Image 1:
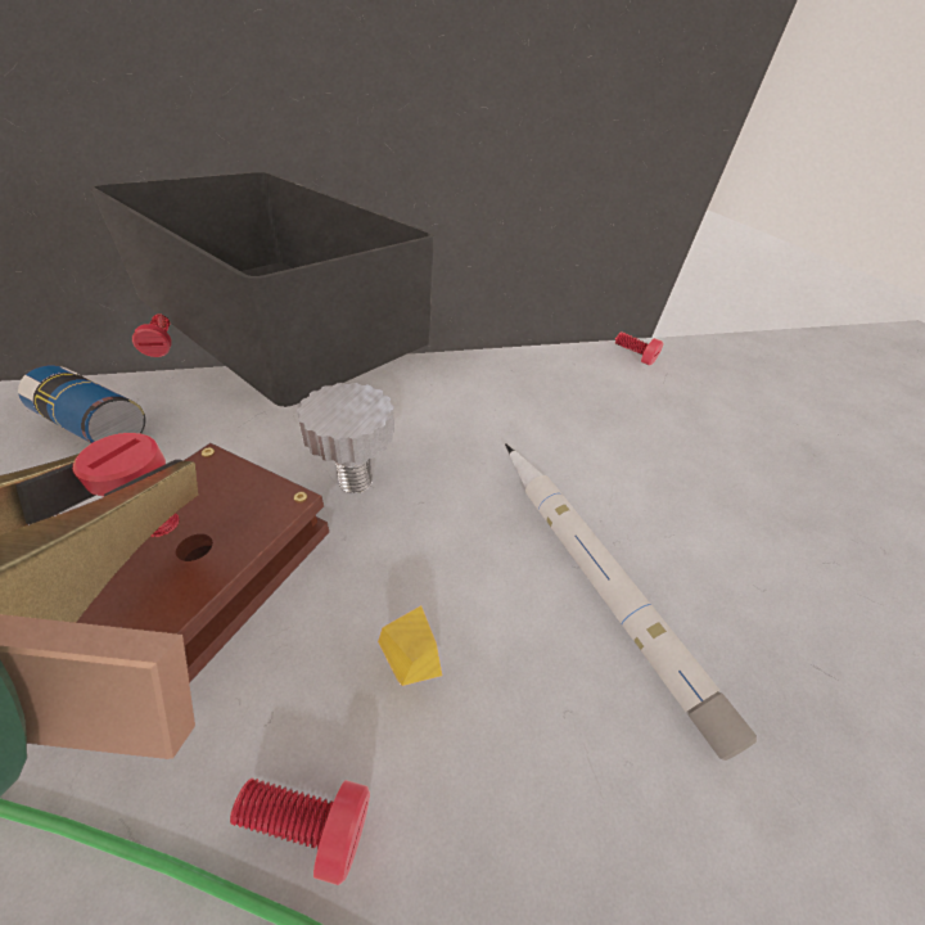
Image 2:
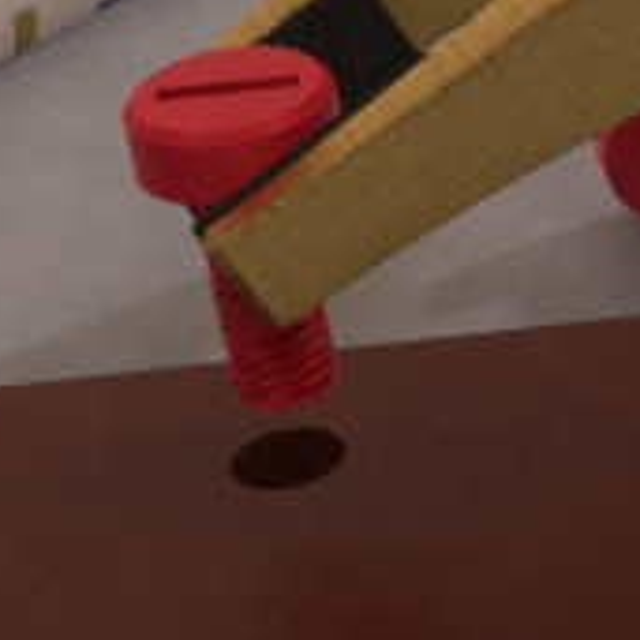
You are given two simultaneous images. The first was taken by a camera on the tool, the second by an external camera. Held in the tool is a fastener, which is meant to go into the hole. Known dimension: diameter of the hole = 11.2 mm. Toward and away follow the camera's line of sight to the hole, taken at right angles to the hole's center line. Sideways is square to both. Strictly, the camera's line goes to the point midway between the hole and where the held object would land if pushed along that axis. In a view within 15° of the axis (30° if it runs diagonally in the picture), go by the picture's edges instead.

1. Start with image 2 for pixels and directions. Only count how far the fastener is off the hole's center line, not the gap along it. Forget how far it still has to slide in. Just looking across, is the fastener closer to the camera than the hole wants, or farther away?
closer

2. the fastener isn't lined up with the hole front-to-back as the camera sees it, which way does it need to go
back, away from the camera
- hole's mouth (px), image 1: (194, 547)
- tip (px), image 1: (162, 524)
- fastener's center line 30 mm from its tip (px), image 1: (117, 456)
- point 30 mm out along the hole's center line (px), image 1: (158, 487)
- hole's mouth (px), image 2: (287, 458)
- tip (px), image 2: (286, 384)
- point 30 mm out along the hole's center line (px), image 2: (229, 186)
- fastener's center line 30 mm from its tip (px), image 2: (229, 100)
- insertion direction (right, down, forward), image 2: [0.08, 0.87, 0.48]
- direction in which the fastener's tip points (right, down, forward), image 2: [0.08, 0.87, 0.49]
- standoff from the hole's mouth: 11 mm
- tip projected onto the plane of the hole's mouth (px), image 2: (308, 486)
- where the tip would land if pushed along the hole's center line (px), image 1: (176, 545)

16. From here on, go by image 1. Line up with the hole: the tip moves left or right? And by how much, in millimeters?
right, 4 mm

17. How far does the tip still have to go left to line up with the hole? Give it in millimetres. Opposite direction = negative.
-4
